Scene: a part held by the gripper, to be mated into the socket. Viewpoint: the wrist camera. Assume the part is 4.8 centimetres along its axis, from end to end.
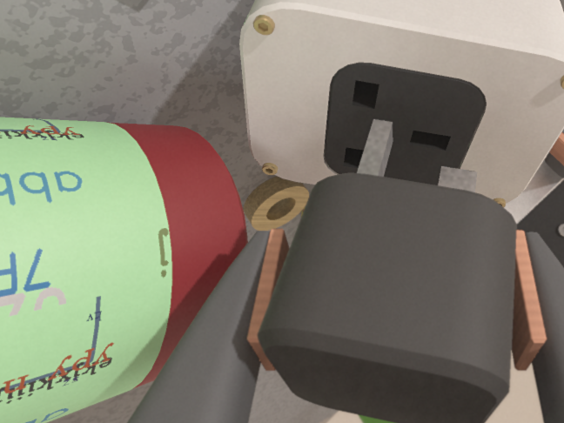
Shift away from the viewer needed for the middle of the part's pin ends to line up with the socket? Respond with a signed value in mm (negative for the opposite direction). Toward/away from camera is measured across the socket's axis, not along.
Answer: -0.6

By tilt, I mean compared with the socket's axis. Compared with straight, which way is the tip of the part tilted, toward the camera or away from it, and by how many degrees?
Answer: Toward the camera, 3°

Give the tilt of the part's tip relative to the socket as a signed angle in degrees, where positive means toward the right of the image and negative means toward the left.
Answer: +8°

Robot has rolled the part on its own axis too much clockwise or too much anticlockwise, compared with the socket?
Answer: anticlockwise

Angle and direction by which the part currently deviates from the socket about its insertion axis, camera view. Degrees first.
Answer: 9° counterclockwise
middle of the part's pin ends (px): (425, 167)
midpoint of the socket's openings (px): (399, 135)
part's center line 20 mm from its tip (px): (410, 245)
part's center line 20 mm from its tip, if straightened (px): (423, 245)
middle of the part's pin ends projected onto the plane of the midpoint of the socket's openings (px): (426, 138)
